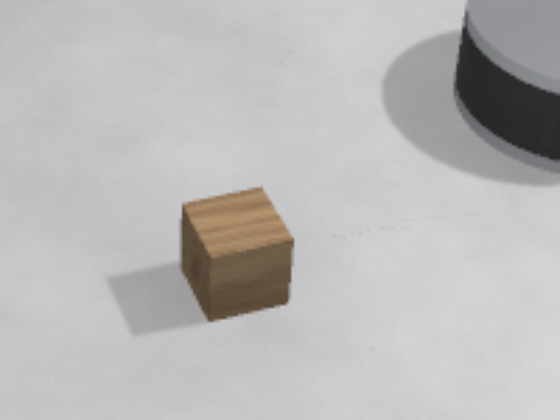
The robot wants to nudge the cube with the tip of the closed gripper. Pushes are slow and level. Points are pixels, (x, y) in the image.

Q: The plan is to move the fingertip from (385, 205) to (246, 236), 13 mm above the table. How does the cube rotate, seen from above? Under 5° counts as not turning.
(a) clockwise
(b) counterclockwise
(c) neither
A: b
